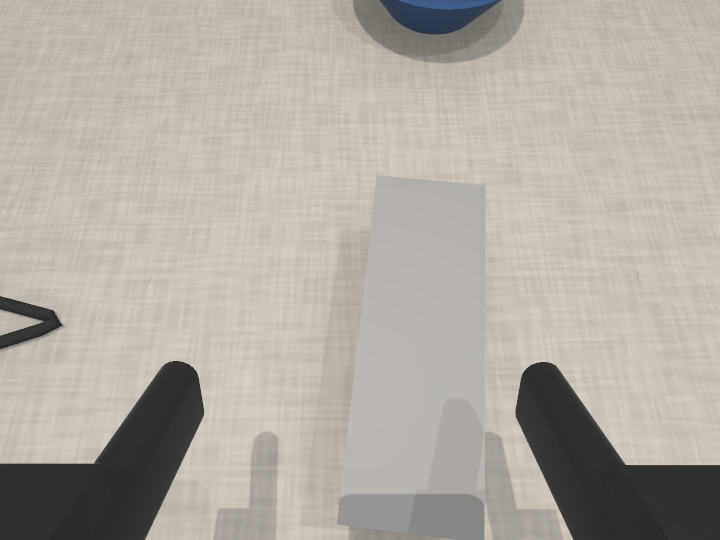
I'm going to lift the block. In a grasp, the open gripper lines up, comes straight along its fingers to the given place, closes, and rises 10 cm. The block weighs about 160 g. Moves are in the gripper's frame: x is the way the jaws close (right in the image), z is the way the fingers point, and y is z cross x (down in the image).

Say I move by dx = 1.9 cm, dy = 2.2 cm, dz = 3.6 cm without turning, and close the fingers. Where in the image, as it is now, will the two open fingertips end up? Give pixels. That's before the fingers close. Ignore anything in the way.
(310, 374) and (529, 374)

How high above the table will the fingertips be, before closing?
3.3 cm

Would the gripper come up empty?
No
